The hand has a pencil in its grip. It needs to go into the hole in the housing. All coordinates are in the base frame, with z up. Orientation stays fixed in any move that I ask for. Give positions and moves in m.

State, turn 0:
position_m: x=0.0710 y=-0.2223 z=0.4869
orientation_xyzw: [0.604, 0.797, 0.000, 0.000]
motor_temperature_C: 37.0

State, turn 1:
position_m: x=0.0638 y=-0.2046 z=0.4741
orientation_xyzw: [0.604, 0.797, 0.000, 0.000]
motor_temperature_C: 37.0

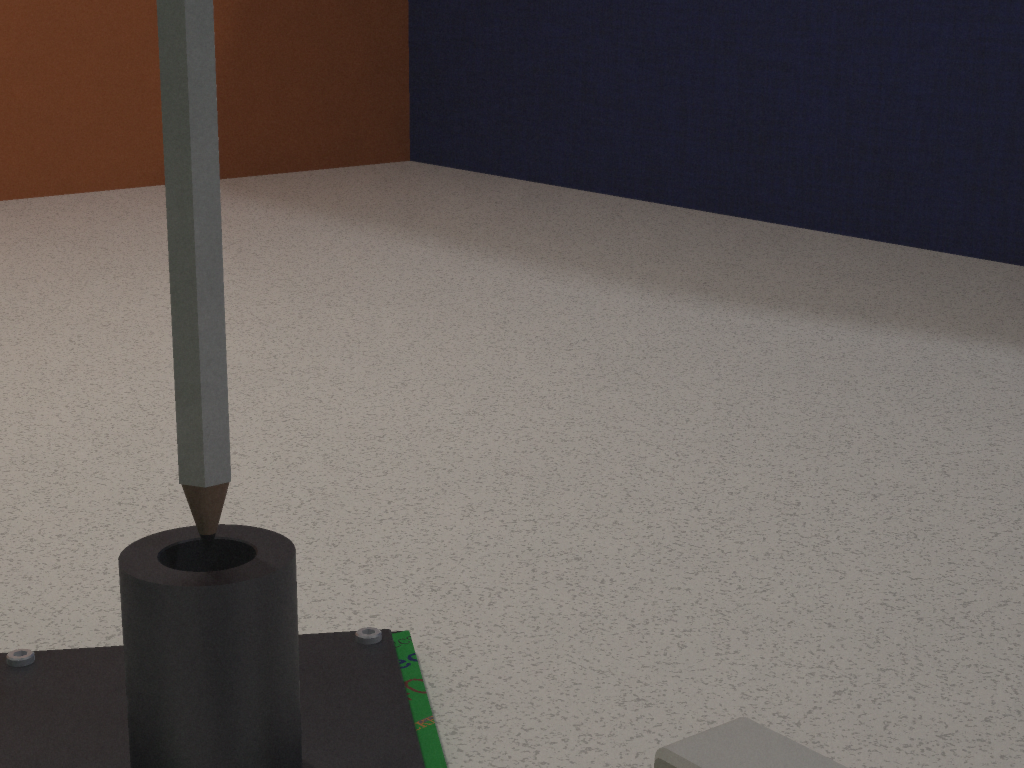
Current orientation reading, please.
[0.604, 0.797, 0.000, 0.000]
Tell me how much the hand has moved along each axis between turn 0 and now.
x=-0.0072 y=0.0177 z=-0.0128
